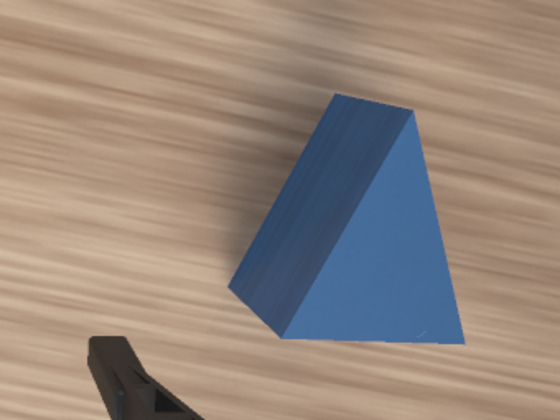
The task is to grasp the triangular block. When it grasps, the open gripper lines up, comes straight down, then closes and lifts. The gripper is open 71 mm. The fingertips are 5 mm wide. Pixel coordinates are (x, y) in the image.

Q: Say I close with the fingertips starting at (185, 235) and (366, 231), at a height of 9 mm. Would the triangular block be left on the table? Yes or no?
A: Yes
